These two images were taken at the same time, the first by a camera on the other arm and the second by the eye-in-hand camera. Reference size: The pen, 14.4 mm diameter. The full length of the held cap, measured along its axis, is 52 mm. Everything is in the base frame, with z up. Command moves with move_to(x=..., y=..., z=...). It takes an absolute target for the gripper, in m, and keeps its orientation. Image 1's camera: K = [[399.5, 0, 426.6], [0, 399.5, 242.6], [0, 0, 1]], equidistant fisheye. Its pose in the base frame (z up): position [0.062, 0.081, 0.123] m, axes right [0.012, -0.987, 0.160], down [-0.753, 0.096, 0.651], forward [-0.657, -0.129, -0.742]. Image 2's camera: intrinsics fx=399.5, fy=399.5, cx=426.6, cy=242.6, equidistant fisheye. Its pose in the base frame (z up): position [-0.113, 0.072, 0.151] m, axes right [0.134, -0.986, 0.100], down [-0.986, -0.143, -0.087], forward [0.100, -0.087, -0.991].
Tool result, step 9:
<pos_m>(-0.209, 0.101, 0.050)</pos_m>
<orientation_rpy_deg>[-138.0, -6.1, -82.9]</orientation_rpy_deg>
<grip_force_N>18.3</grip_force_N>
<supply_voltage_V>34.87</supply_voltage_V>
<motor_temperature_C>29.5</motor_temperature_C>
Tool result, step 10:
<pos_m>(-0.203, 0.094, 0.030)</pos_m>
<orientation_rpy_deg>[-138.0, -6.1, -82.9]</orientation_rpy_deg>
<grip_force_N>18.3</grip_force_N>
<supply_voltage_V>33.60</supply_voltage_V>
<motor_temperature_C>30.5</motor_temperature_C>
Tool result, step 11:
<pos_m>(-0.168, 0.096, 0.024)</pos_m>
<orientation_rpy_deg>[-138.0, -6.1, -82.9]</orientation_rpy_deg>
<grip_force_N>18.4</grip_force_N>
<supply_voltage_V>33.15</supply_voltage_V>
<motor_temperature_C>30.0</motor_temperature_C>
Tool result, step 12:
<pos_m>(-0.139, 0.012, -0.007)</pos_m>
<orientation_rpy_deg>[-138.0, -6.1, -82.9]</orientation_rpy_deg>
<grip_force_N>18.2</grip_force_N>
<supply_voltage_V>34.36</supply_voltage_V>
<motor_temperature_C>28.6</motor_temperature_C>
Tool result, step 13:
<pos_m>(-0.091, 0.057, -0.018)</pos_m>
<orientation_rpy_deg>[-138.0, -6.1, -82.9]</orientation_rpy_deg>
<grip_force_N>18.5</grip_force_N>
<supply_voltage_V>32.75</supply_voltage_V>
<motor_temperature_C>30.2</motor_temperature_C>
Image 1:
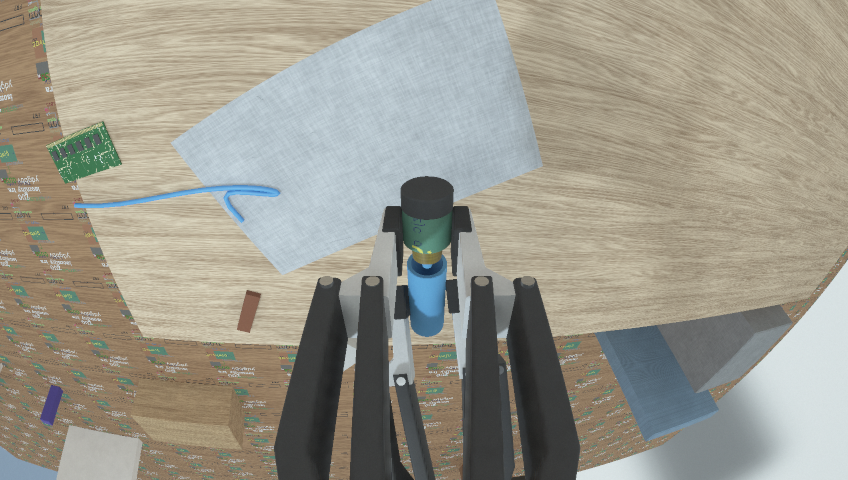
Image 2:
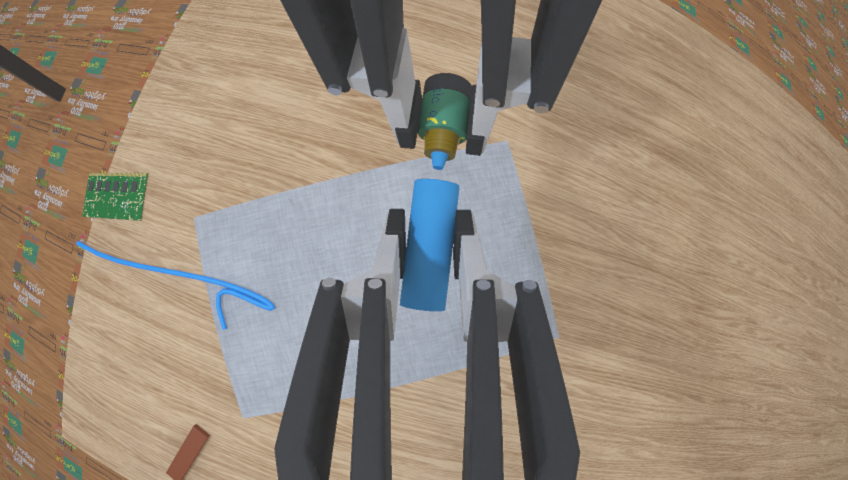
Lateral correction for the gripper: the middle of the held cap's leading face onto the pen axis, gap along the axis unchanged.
move_to(x=-0.090, y=0.058, z=-0.011)
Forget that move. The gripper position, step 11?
(-0.168, 0.096, 0.024)
